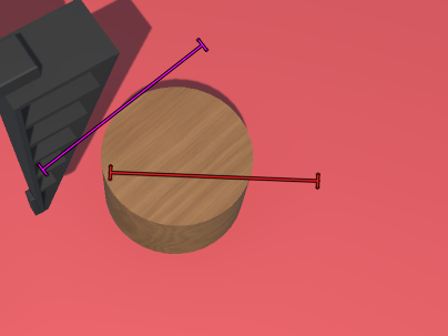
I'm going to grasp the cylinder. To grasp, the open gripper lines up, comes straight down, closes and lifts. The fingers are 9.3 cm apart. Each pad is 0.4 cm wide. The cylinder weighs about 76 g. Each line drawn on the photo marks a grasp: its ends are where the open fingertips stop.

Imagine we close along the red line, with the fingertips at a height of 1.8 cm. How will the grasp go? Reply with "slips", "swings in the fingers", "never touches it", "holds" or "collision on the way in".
collision on the way in
